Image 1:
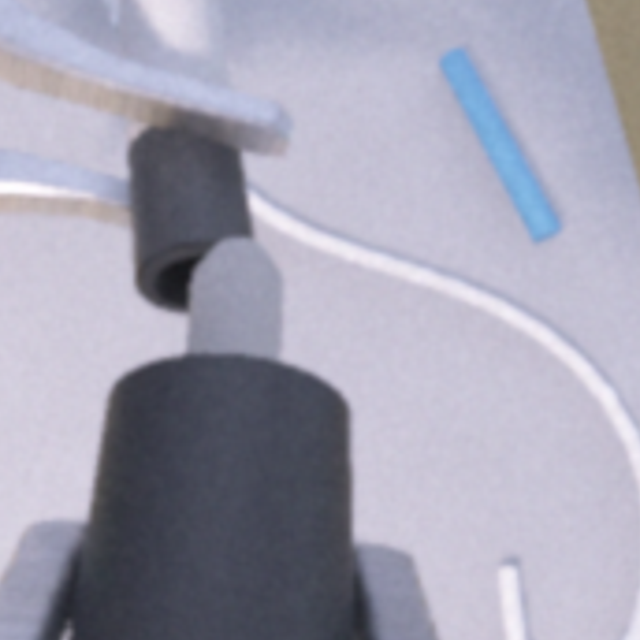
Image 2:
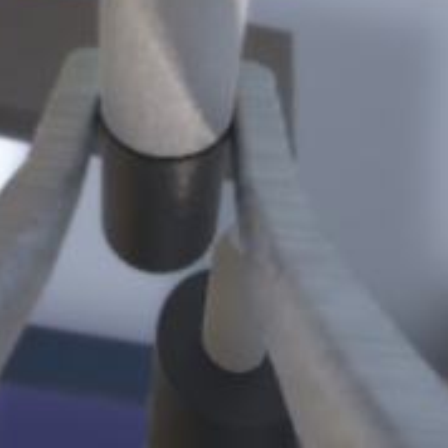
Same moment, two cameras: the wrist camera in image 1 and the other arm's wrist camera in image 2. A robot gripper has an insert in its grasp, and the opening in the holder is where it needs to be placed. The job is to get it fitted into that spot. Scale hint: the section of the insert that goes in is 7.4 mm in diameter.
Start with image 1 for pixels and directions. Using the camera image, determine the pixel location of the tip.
[240, 255]
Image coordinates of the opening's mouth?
[197, 282]
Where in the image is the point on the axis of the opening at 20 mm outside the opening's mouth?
[219, 485]
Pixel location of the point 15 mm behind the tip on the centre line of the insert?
[228, 419]
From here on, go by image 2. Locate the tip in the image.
[250, 237]
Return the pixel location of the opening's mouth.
[159, 216]
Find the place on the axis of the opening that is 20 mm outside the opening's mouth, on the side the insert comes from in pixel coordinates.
[152, 325]
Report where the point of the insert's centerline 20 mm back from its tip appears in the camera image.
[229, 370]
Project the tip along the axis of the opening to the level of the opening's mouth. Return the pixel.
[254, 213]
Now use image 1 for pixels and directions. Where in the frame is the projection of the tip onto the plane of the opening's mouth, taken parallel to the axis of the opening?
[235, 218]
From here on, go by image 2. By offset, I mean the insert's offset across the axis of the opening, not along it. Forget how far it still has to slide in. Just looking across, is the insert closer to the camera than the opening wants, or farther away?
farther away
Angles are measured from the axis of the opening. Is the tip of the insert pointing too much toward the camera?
No
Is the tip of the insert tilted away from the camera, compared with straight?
Yes
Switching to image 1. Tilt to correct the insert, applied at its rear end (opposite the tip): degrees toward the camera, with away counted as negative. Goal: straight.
-2°
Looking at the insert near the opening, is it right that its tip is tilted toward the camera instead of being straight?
No
